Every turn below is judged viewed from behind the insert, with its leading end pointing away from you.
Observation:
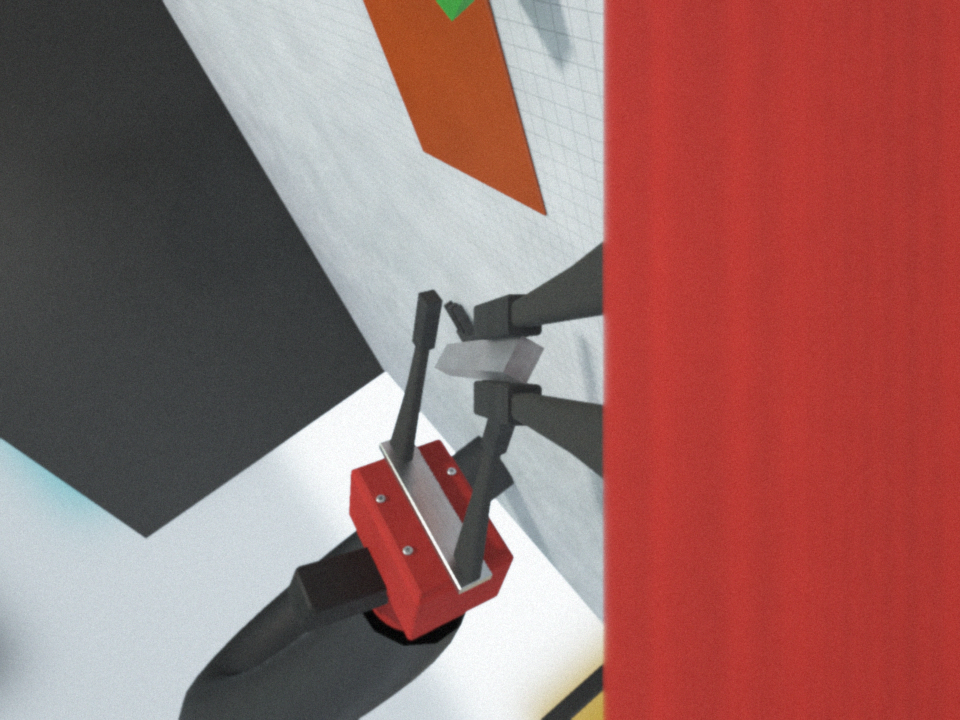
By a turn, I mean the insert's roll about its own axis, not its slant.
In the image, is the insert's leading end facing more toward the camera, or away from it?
Away
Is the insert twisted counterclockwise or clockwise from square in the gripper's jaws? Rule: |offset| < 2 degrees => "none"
Clockwise
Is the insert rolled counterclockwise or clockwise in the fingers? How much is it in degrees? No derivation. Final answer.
29 degrees clockwise
